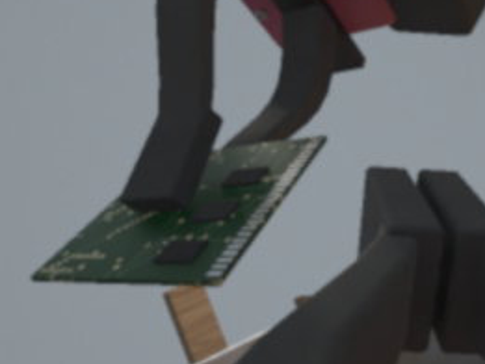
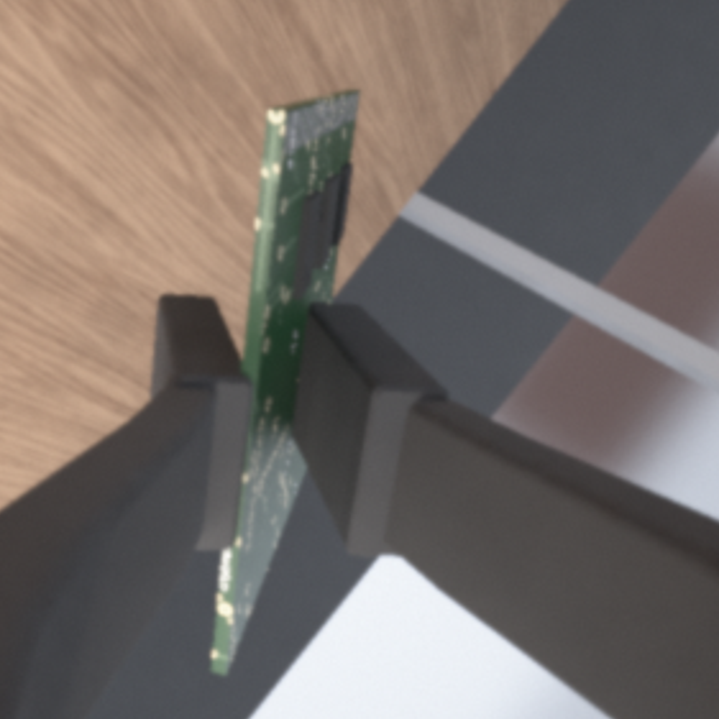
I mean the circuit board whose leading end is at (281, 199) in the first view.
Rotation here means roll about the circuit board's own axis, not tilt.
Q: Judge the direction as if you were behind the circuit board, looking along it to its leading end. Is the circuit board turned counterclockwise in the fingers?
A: yes
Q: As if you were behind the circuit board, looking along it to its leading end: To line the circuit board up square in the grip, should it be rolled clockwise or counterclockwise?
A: clockwise
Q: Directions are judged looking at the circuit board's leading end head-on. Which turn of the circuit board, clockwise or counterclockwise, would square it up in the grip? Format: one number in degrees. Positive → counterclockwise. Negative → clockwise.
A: 24
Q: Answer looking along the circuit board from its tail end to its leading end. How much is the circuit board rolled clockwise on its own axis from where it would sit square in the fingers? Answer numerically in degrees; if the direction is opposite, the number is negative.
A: -24
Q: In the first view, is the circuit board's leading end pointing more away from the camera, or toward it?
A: toward
